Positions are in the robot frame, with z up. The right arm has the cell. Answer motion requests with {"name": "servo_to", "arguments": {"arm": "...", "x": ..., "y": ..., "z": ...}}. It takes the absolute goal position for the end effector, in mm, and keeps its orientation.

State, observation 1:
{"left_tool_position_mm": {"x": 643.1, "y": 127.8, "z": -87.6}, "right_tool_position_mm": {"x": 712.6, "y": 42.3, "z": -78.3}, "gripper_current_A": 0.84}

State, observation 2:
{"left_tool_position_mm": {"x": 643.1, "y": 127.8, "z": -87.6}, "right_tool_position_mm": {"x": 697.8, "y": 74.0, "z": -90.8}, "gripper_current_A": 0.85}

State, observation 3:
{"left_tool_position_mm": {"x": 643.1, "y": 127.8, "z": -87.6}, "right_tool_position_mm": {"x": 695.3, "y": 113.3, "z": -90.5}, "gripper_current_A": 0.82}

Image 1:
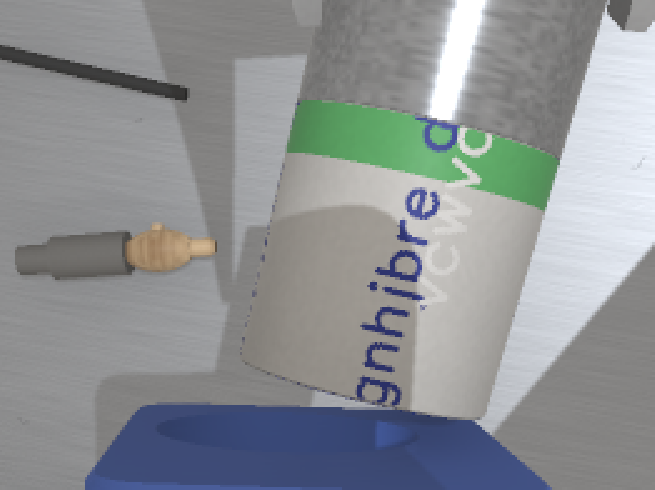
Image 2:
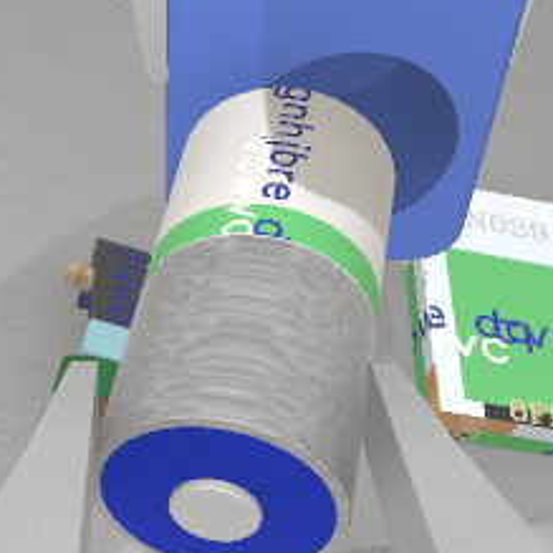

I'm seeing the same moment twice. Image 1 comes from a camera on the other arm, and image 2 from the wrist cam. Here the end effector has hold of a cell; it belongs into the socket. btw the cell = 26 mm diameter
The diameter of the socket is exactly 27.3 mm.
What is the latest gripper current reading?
0.82 A

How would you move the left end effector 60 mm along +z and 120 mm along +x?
{"name": "servo_to", "arguments": {"arm": "left", "x": 763.1, "y": 127.8, "z": -27.6}}
